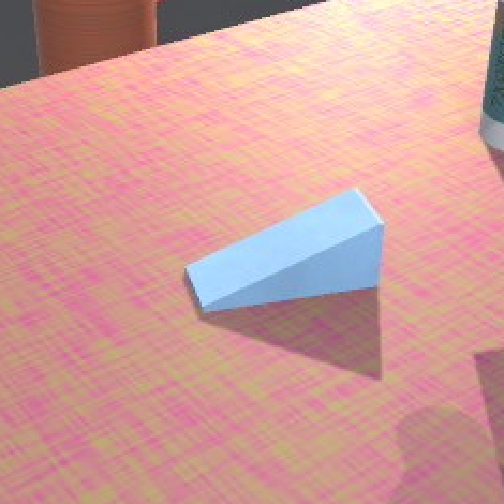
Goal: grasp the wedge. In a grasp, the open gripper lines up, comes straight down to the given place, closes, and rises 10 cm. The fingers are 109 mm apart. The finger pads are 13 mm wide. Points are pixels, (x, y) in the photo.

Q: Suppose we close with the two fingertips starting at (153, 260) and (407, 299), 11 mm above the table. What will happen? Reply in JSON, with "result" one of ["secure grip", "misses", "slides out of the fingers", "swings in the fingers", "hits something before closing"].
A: {"result": "slides out of the fingers"}
